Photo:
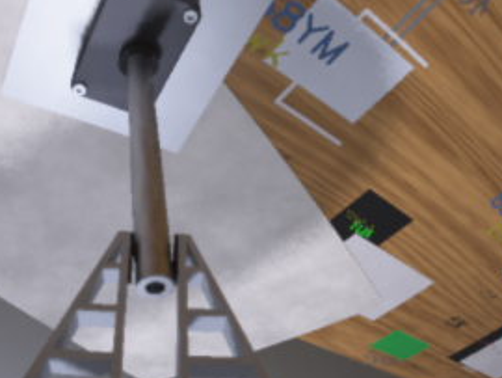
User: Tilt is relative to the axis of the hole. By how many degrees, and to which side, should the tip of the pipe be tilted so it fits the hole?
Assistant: 4° to the right
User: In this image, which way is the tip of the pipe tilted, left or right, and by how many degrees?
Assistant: Left, 4 degrees
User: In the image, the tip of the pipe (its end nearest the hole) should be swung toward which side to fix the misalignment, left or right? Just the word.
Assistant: right
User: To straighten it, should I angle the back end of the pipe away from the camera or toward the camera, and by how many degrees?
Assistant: Away from the camera, 3 degrees
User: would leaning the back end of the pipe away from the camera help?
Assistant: yes
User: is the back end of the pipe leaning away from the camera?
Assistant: no
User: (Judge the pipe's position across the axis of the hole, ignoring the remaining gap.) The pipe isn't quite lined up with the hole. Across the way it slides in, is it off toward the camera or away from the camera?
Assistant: toward
